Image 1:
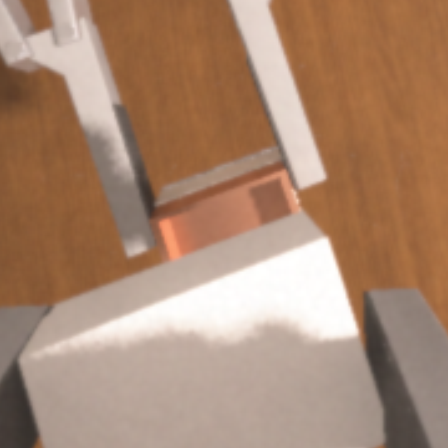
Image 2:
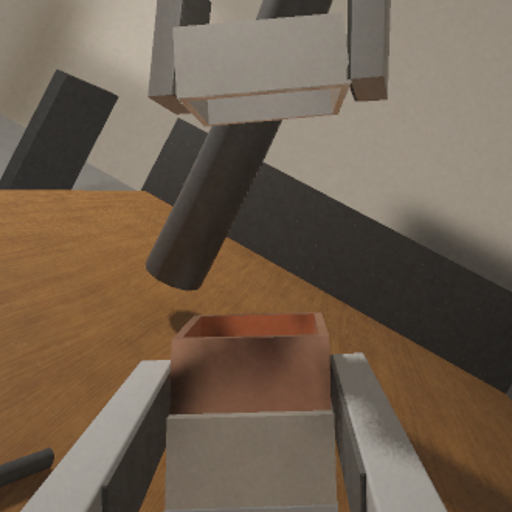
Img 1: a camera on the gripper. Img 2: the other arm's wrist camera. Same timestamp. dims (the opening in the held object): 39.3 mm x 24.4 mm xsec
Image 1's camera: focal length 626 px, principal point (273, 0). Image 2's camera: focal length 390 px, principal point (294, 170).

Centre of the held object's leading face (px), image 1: (206, 341)
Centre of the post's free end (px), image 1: (232, 236)
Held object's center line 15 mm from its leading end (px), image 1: (210, 385)
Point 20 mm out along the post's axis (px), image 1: (232, 259)
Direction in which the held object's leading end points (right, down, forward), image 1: [-0.14, 0.12, 0.98]
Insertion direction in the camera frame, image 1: [-0.07, 0.11, 0.99]
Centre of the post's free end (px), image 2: (254, 324)
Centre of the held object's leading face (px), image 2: (268, 108)
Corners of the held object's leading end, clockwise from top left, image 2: (176, 99), (351, 83), (338, 114), (203, 126)
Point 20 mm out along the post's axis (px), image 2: (254, 248)
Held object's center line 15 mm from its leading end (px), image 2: (263, 58)
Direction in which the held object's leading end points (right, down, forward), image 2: [0.09, 0.99, -0.13]
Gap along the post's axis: 60 mm
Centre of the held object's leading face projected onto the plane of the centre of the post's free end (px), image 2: (270, 324)
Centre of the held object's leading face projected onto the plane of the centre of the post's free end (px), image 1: (216, 242)
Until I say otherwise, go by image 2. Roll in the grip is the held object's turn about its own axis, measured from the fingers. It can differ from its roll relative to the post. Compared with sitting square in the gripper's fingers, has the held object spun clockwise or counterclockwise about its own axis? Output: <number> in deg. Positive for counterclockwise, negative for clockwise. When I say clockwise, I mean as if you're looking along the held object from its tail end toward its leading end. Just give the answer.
+16.5
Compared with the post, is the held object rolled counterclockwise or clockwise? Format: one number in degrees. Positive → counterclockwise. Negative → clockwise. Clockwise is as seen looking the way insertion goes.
-0.8
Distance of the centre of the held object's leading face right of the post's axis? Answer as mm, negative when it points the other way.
+4
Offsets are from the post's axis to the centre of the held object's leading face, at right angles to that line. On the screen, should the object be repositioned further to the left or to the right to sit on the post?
It should be repositioned further to the left.
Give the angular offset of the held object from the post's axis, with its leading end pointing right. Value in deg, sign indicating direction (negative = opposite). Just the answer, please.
+4.1
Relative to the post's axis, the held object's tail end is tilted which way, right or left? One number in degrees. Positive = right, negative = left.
-4.1
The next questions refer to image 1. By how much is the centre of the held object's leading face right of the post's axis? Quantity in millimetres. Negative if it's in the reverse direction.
-4
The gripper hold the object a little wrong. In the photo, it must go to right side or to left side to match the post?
Right side
